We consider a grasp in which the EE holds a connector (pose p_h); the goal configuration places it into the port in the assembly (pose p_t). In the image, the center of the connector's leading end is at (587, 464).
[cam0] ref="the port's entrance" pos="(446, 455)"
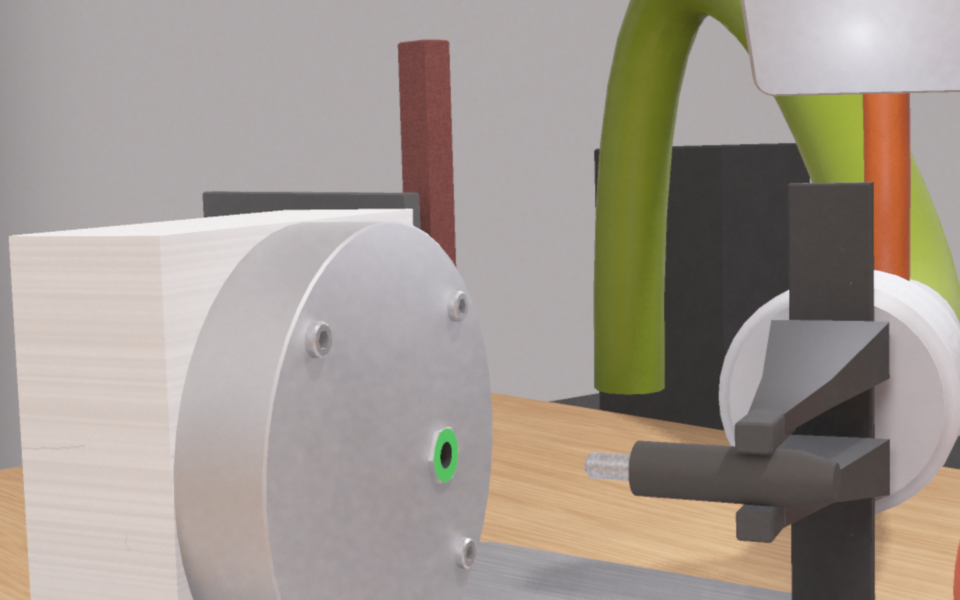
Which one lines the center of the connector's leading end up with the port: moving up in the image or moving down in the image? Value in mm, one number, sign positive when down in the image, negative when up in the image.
0
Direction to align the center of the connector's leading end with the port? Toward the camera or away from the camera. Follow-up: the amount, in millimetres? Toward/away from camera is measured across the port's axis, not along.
0 mm
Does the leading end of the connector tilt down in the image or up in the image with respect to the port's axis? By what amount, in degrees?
0°
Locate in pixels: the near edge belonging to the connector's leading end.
(584, 464)
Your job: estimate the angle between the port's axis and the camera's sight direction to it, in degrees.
64°
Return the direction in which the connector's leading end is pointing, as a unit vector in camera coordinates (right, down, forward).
[-0.90, -0.02, 0.43]
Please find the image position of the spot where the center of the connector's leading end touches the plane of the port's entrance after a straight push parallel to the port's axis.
(446, 455)
